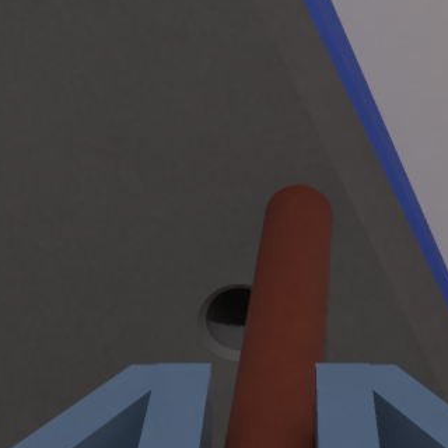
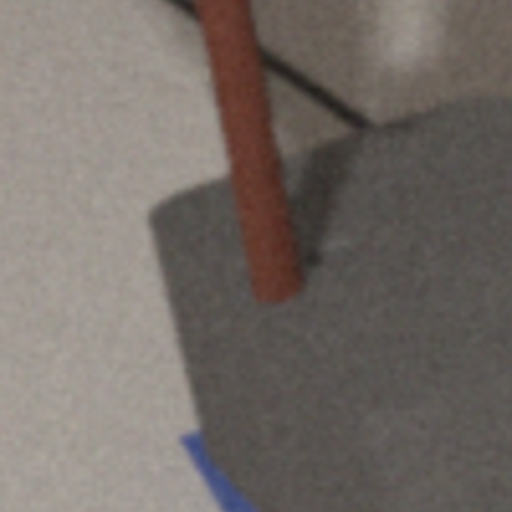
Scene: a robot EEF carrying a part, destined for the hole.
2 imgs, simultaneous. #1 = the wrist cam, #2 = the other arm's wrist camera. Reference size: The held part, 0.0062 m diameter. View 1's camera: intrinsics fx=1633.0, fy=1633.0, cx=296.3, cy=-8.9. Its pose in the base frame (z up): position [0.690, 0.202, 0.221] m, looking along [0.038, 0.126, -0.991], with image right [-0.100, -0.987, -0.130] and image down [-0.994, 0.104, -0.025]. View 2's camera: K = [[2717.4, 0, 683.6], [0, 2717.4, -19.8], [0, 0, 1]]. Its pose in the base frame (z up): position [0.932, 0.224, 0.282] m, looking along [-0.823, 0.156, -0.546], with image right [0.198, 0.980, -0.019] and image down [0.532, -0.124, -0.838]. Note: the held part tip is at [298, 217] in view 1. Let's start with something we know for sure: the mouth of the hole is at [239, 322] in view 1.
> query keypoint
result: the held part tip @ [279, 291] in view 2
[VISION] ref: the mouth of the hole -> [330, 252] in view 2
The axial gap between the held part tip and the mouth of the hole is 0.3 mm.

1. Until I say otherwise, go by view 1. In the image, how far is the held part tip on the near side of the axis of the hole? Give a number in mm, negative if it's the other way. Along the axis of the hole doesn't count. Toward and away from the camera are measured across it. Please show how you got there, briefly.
View 1: leading end at [298, 217], hole at [239, 322]
View 2: leading end at [279, 291], hole at [330, 252]
Let g be the gap along the axis, d the offset away from view 1's camera, and s the offset to the right in view 1
s ≈ 5.0 mm
In view 1 it looks -9.7 mm out along the axis: 0.45 g + 0.89 d - 0.03 s = -9.7
In view 2 it looks -3.1 mm out along the axis: 0.93 g + 0.35 d + 0.07 s = -3.1
Solving: g = 0.4 mm, d = -10.9 mm
=> 10.9
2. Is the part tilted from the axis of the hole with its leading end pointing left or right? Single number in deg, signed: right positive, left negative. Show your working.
Leading end at [298, 217]
30 mm back along its center line: [281, 367]
If it were straight, that would be at [299, 381]
The difference has a component of 18.9 px left
At about 13.83 px/mm, that's 18.9 / 13.83 = 1.4 mm
Its tail end leans asin(1.4 / 30) = 3° that way, so its leading end points right
=> 3
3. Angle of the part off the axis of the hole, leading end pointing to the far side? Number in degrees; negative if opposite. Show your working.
Leading end at [298, 217]
30 mm back along its center line: [281, 367]
If it were straight, that would be at [299, 381]
The difference has a component of 12.5 px to the near side
At about 12.5 px/mm, that's 12.5 / 12.5 = 1.0 mm
Its tail end leans asin(1.0 / 30) = 2° that way, so its leading end points to the far side
=> 2
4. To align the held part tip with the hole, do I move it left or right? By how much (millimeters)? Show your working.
Leading end at [298, 217], hole at [239, 322]
Gap along the axis ≈ 0.3 mm
Pushed straight in, it lands at [298, 215]
Its miss has a component of 55.0 px right
Scale that way ≈ 10.98 px/mm
Offset = 55.0 / 10.98 = 5.0 mm
=> left, 5.0 mm
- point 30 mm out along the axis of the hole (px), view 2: [278, 23]
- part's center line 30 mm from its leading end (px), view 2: [234, 57]
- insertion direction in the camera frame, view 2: [0.17, 0.94, 0.29]
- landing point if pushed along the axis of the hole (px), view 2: [279, 294]
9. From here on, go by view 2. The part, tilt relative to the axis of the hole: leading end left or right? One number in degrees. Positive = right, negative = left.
-2
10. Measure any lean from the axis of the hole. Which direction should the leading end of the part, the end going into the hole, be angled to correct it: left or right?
right
